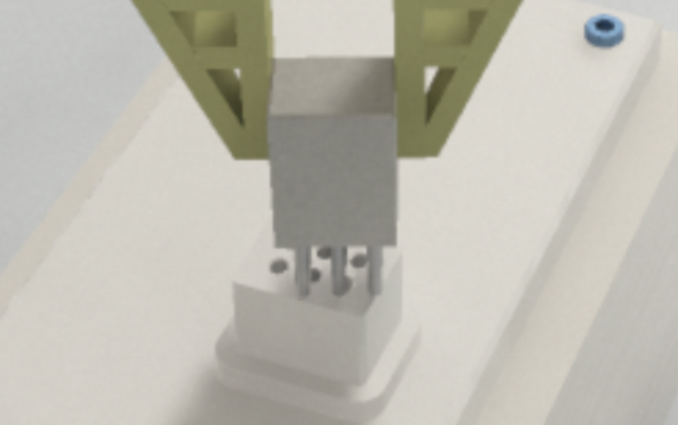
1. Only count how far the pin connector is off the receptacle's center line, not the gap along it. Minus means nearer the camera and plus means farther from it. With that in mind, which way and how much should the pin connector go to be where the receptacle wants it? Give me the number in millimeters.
+2.4 mm
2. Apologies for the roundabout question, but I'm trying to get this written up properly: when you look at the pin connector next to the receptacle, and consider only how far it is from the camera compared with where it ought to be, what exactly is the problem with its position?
It's too close to the camera
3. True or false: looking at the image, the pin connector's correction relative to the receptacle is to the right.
False
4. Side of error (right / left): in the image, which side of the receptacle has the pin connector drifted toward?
Right
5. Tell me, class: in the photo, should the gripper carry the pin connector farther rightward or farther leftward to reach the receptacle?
It should carry it farther leftward.
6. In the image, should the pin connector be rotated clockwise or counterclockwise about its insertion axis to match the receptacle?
clockwise
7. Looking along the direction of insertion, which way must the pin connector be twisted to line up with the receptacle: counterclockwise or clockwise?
clockwise
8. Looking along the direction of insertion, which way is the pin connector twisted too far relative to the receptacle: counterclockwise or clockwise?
counterclockwise
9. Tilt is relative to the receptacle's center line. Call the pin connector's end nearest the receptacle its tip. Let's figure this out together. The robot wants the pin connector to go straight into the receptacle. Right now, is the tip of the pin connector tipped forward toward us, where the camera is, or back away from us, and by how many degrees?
Back away from us, 4 degrees.
